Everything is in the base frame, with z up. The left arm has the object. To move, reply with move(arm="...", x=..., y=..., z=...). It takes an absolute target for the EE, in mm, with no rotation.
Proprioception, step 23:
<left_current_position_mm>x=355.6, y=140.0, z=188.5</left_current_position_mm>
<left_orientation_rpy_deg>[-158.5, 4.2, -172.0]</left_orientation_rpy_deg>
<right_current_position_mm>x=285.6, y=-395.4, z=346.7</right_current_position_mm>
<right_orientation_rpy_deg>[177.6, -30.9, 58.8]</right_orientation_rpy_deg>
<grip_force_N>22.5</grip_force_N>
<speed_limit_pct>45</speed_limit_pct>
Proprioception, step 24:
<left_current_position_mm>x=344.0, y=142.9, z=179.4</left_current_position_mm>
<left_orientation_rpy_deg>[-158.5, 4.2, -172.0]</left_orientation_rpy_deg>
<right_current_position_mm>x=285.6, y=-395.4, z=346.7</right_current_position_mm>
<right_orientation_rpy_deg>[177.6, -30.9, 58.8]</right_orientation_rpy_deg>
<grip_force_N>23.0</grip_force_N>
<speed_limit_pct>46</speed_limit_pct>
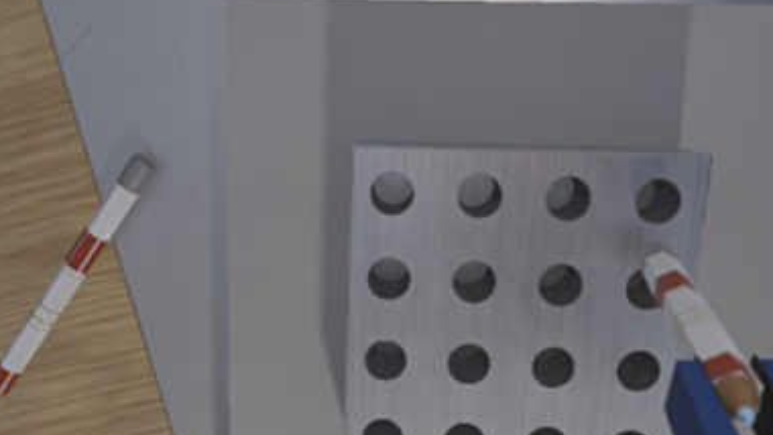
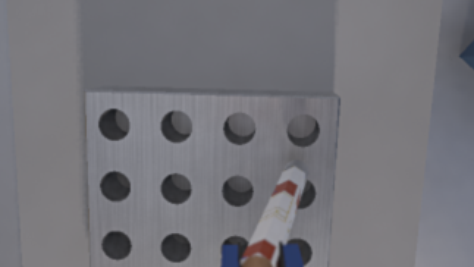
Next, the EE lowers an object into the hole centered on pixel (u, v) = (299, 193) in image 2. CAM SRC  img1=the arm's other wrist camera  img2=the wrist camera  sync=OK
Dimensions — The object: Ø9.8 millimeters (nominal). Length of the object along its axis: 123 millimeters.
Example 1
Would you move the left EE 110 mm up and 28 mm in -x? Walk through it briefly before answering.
Now at x=344.0, y=142.9, z=179.4
Move by x=-28.0, y=0.0, z=110.0
x: 344.0 - 28.0 = 316.0
y: 142.9 + 0.0 = 142.9
z: 179.4 + 110.0 = 289.4
Answer: move(arm="left", x=316.0, y=142.9, z=289.4)
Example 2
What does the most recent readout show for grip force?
23.0 N
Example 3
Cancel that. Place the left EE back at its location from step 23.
move(arm="left", x=355.6, y=140.0, z=188.5)
